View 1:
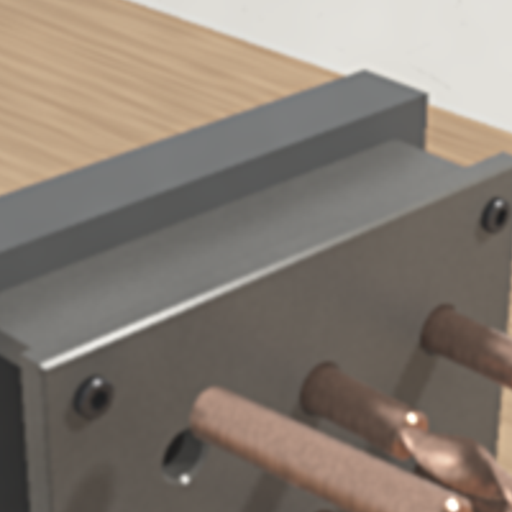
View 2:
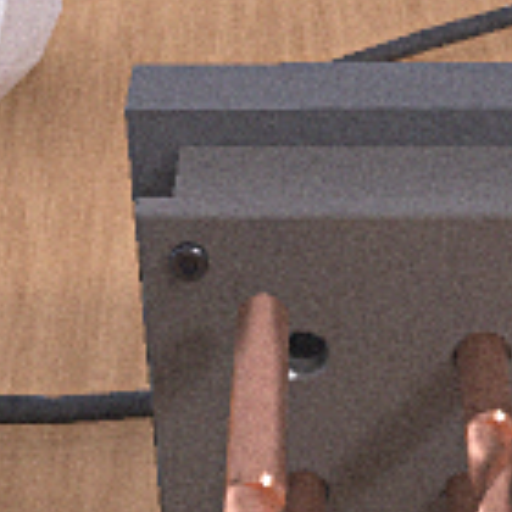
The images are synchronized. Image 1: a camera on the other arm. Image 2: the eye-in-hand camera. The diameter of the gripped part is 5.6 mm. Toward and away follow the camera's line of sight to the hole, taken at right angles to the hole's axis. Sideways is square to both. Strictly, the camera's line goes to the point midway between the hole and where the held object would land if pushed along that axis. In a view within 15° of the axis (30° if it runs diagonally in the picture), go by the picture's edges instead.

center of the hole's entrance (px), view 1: (185,455)
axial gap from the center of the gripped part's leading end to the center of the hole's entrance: 8.0 mm
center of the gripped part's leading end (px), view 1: (207,411)
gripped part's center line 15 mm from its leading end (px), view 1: (316,463)
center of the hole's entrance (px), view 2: (302,355)
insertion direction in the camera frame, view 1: [-0.73, -0.36, 0.58]
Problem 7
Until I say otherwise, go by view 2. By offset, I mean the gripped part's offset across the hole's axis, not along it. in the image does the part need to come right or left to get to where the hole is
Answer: right
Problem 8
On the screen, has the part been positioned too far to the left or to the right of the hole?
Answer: It has been positioned too far to the left.
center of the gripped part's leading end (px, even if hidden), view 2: (262,315)
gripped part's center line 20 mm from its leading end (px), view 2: (258,424)
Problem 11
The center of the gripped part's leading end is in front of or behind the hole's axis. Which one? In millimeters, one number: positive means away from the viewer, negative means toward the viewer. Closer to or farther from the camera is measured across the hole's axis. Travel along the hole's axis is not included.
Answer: -10.6
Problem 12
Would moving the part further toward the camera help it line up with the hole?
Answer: No
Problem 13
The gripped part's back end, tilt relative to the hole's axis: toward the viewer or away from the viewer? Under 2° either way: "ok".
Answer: toward
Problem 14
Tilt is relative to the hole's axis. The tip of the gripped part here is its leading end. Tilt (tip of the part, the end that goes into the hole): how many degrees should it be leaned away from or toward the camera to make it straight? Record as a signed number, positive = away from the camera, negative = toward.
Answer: -4°
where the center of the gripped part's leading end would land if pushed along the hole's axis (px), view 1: (154,381)
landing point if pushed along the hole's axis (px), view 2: (265,273)
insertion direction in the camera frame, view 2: [0.03, -0.73, 0.68]
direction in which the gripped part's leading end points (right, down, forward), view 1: [-0.74, -0.30, 0.60]
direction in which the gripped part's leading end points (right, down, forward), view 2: [0.03, -0.69, 0.73]
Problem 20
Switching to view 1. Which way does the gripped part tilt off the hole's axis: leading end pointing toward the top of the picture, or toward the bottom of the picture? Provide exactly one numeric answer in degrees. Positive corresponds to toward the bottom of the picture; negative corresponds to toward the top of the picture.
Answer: 3
